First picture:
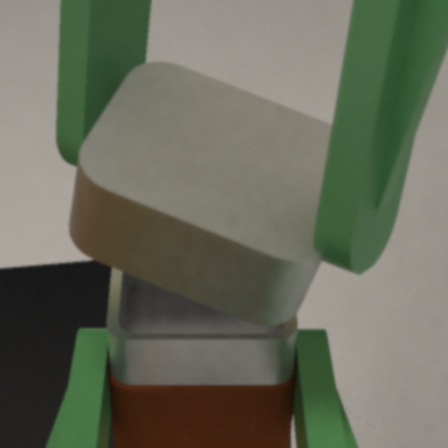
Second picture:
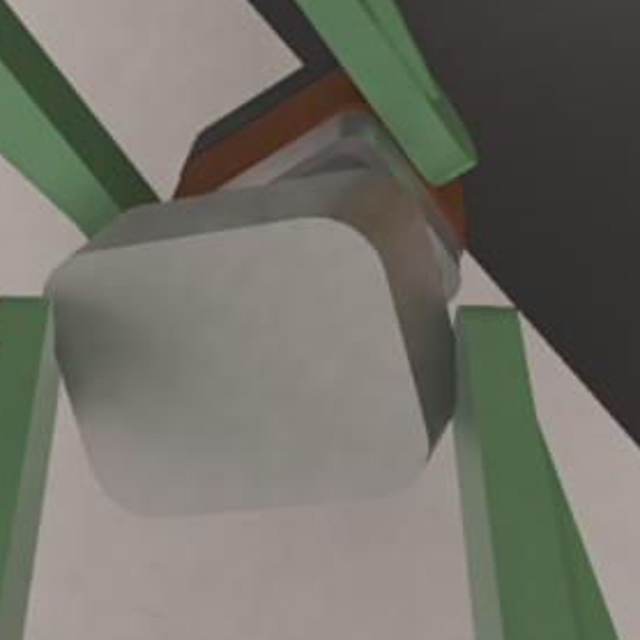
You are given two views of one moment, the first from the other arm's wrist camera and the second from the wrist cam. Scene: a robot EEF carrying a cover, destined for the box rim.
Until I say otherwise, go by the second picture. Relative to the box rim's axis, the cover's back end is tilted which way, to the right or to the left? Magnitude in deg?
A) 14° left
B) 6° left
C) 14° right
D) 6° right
A

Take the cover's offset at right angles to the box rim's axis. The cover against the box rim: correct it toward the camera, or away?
away

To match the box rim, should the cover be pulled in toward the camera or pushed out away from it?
Pushed out

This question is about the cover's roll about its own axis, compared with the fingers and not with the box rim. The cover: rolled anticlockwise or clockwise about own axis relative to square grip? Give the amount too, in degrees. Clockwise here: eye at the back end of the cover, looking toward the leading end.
17° anticlockwise

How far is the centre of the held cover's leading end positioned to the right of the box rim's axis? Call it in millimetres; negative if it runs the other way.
-1.4

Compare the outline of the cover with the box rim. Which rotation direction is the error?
Clockwise
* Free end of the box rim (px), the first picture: x=202, y=288
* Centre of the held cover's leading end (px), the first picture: x=203, y=224
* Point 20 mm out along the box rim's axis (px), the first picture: x=202, y=172
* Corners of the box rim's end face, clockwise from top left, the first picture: x=114, y=241, x=289, y=241, x=299, y=339, x=105, y=339
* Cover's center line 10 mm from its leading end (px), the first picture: x=219, y=170
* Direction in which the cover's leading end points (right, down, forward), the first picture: [-0.20, 0.61, 0.76]
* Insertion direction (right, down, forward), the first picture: [0.00, 0.73, 0.68]
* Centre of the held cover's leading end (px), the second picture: x=280, y=316
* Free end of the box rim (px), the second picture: x=304, y=275
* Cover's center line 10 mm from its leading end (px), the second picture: x=241, y=361
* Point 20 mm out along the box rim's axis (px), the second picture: x=288, y=366
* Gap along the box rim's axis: 13.1 mm
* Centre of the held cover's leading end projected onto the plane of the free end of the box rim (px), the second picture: x=292, y=260
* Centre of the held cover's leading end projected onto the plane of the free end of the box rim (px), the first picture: x=202, y=298

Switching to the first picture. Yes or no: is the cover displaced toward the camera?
Yes

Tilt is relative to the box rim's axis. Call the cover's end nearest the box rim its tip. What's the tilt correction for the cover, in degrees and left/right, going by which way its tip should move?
11° right
